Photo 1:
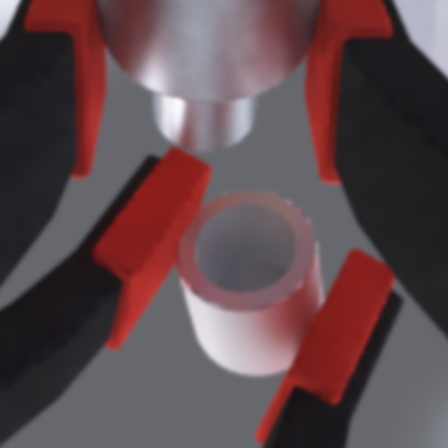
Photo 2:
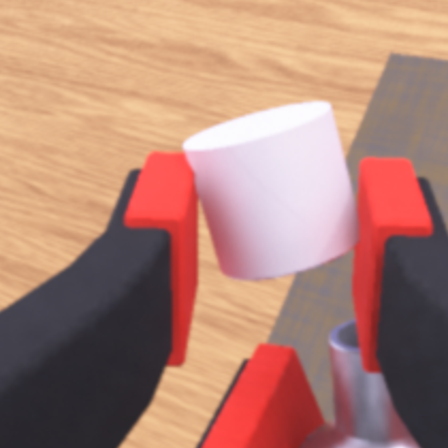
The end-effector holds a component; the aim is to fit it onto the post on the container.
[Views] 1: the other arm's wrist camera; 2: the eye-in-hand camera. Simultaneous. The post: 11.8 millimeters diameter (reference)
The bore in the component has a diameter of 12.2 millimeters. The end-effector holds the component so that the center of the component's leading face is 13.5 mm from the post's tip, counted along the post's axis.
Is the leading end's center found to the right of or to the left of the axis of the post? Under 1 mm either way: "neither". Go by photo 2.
left
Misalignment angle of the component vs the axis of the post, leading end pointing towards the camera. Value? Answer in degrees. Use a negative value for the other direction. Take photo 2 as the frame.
0
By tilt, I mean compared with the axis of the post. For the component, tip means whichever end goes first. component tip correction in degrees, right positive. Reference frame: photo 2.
-10
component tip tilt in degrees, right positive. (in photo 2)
10
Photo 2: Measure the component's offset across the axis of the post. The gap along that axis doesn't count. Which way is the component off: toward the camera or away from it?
Toward the camera, 6.7 mm.
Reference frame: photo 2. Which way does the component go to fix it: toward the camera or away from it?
Away from the camera, 6.7 mm.
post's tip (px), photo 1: [204, 109]
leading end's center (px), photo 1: [245, 246]
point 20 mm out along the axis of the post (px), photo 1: [202, 201]
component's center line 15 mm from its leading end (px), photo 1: [258, 312]
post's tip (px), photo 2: [375, 333]
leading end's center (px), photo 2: [291, 252]
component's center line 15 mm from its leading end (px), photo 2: [257, 127]
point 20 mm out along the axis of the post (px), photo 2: [365, 176]
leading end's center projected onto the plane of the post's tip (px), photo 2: [301, 360]
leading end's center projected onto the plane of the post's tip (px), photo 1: [250, 185]
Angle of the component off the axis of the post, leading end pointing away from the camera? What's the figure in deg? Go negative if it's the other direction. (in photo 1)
4
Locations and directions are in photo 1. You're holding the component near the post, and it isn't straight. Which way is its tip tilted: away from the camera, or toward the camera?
away
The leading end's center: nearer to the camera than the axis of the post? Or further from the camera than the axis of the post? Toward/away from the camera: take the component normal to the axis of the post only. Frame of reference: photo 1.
nearer
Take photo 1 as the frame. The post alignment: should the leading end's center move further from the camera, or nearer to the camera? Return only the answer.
further
